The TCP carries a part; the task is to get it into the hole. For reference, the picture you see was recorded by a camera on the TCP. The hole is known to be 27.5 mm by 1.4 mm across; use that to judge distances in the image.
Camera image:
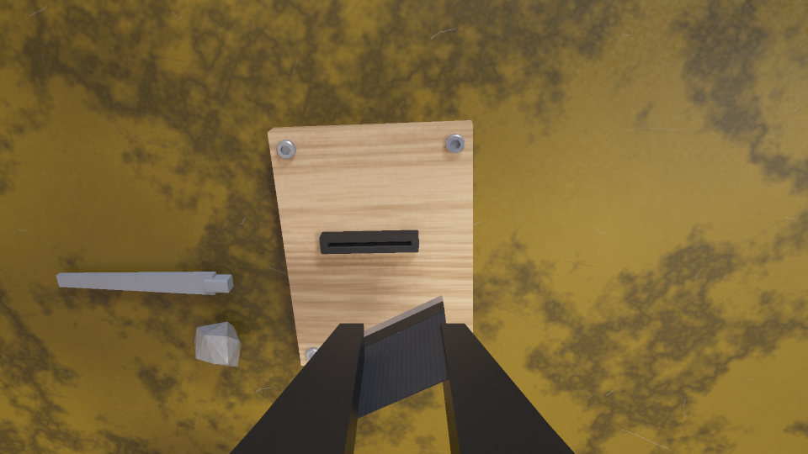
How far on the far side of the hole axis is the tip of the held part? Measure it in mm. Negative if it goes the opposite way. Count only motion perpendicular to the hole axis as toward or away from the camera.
11.0
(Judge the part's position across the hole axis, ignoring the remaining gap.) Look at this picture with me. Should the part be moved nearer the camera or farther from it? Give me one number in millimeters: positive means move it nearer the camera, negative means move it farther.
+11.0 mm
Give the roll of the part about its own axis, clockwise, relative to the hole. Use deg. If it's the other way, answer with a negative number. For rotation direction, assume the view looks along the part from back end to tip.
-25
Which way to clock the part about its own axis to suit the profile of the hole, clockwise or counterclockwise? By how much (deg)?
clockwise, 25°
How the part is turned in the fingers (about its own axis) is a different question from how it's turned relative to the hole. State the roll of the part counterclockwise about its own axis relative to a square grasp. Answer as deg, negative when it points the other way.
27
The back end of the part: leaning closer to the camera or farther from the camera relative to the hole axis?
closer
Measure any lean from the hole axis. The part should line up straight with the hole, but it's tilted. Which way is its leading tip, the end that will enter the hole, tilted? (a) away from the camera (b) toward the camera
a
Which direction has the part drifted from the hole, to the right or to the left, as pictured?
It has drifted to the right.
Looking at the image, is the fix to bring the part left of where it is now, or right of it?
The fix is to bring it left.
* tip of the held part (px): [402, 314]
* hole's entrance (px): [368, 244]
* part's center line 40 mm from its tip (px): [399, 396]
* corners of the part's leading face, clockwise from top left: [363, 330], [440, 295], [441, 297], [364, 332]
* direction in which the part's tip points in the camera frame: [0.01, -0.28, 0.96]
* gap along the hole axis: 20.3 mm
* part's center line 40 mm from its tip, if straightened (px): [391, 410]
